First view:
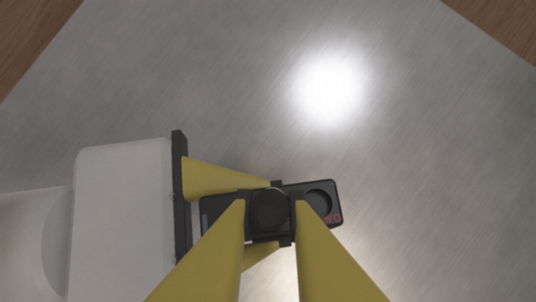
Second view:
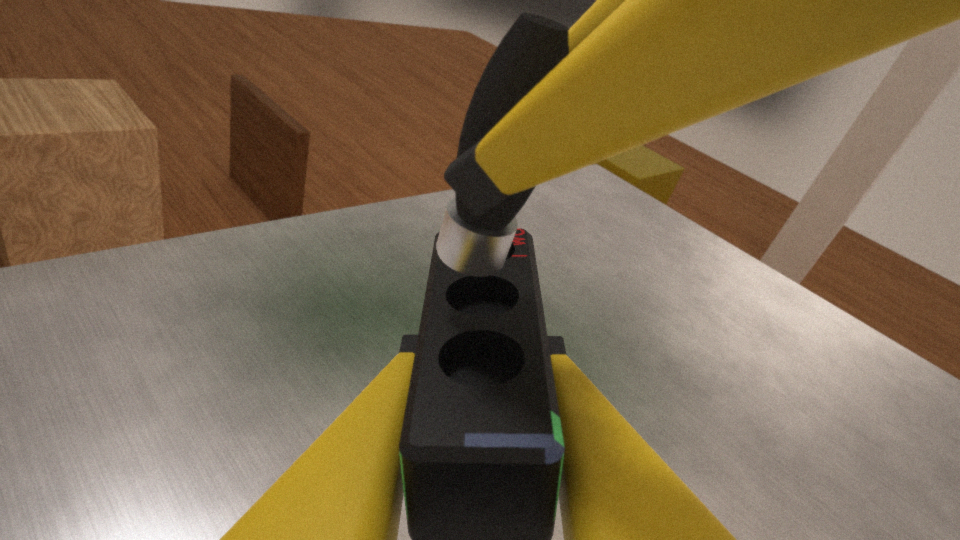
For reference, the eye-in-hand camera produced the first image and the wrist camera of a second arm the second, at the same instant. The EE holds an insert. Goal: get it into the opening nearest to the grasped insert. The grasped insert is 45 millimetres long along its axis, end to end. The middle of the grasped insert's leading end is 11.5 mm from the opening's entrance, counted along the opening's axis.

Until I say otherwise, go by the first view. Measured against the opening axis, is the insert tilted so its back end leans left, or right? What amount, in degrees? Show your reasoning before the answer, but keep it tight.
Tip at (272, 201)
30 mm back along its center line: (269, 209)
If it were straight, that would be at (272, 188)
The difference has a component of 2.6 px left
At about 2.54 px/mm, that's 2.6 / 2.54 = 1.0 mm
Its back end leans asin(1.0 / 30) = 2° that way, so its tip points right
=> left, 2°

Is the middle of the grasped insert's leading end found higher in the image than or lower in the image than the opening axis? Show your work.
Tip at (272, 201), opening at (279, 208)
Gap along the axis ≈ 11.5 mm
Pushed straight in, it lands at (272, 204)
Its miss has a component of 4.0 px up in the image
Scale that way ≈ 1.92 px/mm
Offset = 4.0 / 1.92 = 2.1 mm
=> higher

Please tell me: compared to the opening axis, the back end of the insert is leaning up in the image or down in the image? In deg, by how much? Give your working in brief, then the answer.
Tip at (272, 201)
30 mm back along its center line: (269, 209)
If it were straight, that would be at (272, 188)
The difference has a component of 20.4 px down in the image
At about 2.54 px/mm, that's 20.4 / 2.54 = 8.0 mm
Its back end leans asin(8.0 / 30) = 15° that way, so its tip points up in the image
=> down, 15°
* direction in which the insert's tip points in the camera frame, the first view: [0.05, 0.05, 1.00]
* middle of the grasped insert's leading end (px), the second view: (469, 255)
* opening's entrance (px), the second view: (482, 294)
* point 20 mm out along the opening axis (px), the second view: (483, 209)
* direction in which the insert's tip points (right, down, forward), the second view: [-0.27, 0.78, 0.57]
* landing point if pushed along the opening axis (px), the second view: (469, 303)

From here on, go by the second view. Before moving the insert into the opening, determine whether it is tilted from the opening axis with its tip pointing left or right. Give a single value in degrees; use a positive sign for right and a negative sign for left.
-15

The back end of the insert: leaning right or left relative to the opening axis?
right
